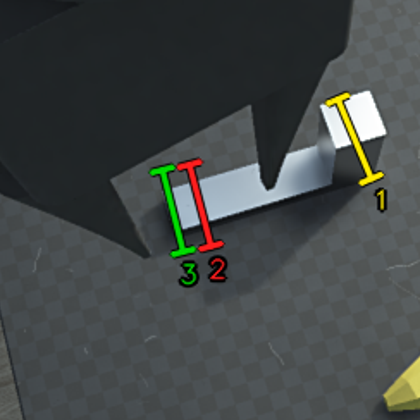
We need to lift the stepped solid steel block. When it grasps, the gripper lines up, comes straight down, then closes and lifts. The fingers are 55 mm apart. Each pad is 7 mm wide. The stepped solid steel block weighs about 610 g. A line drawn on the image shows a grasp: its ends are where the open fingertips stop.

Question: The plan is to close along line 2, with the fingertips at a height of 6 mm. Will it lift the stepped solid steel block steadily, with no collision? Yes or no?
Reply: No
